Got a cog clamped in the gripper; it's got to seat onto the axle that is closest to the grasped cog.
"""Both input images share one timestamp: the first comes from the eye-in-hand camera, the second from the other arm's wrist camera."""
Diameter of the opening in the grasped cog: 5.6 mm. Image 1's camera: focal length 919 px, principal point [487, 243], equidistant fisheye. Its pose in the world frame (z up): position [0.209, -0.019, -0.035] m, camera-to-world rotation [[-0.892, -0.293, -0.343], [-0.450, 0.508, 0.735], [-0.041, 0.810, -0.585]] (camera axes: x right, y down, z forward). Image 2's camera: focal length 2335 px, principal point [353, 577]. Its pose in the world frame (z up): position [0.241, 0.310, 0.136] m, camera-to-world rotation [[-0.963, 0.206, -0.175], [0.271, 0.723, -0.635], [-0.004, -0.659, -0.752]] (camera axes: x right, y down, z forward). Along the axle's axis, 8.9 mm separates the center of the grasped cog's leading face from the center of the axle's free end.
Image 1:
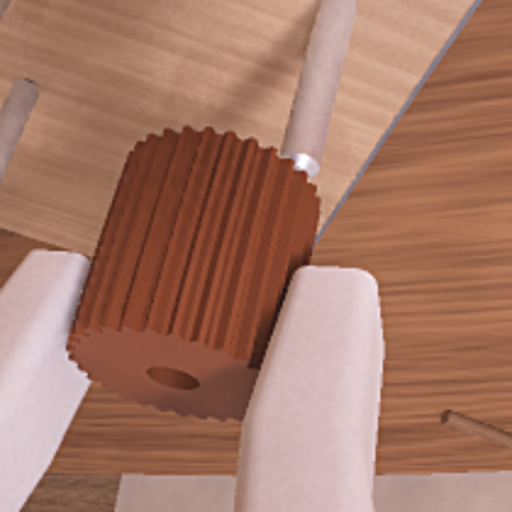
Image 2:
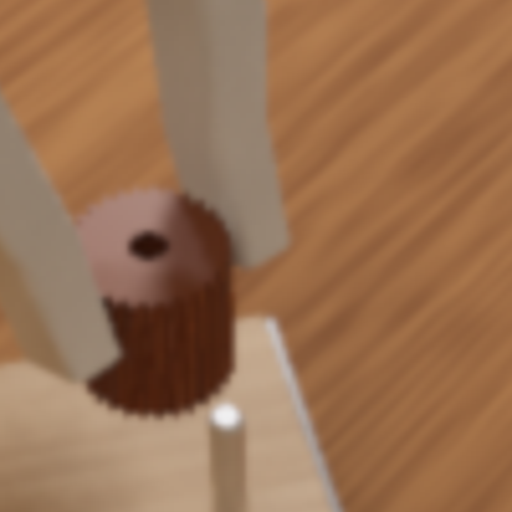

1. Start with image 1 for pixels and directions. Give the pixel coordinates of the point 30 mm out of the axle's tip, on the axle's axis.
[248, 397]
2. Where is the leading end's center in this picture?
[222, 189]
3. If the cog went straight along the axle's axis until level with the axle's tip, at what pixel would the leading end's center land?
[240, 128]
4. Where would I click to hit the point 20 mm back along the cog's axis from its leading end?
[180, 349]
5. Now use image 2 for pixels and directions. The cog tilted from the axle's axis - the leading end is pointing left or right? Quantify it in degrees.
0°
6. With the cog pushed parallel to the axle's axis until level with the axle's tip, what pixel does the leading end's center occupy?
[160, 401]
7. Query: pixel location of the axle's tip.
[226, 415]
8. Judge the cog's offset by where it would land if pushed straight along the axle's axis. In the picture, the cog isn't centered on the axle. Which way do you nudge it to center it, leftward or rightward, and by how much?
Rightward, 10 mm
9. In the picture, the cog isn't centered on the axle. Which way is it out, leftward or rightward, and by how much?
Leftward, 10 mm
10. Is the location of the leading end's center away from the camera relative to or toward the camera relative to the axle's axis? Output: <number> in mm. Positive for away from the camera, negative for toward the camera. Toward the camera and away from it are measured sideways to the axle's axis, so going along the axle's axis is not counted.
3
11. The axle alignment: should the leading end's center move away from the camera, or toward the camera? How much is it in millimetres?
Toward, 3 mm
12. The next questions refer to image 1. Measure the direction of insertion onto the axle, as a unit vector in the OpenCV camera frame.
[0.08, -0.85, 0.53]
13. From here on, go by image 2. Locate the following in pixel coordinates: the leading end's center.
[157, 360]
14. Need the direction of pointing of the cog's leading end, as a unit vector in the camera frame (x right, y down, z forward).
[-0.01, 0.60, 0.80]
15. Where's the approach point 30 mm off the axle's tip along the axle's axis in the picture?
[220, 271]
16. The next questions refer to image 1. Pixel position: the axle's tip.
[296, 173]
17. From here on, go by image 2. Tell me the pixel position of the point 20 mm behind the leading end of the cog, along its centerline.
[149, 262]
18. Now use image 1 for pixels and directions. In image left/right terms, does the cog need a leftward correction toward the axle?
No
